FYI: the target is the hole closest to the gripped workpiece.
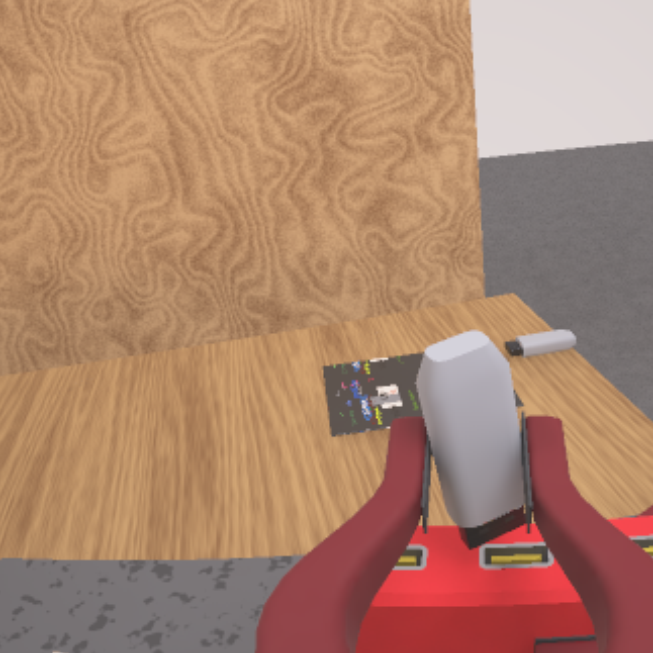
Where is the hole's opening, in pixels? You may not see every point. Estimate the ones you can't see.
[516, 555]

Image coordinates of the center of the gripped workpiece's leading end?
[493, 531]

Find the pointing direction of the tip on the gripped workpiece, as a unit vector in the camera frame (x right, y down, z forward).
[0.17, 0.91, 0.38]

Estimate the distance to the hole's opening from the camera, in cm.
16.7 cm

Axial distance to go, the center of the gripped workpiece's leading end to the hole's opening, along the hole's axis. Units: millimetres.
8.5 mm

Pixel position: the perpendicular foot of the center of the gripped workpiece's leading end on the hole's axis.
[516, 530]

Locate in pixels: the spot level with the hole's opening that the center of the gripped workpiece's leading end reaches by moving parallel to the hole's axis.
[494, 556]

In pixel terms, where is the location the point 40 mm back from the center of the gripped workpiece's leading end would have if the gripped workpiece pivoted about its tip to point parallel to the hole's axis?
[490, 384]

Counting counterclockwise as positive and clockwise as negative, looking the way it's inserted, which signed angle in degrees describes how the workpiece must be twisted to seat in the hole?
-27°

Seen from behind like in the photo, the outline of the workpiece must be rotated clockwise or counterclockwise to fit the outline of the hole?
clockwise

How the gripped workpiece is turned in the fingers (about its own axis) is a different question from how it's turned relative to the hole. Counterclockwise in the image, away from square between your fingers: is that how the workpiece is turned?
Yes

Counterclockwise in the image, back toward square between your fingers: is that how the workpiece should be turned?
No

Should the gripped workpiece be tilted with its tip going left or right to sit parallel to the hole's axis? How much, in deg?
left, 7°

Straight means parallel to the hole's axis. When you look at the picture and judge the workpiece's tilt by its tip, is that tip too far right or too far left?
The tip is too far right.

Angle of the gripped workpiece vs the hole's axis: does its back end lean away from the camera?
yes

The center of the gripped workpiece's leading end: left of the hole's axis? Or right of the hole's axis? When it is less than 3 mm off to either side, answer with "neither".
left

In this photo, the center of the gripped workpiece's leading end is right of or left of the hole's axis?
left

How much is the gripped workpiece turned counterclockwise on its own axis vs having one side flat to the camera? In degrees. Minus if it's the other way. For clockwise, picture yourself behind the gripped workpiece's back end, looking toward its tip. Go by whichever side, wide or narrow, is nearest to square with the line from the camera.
20
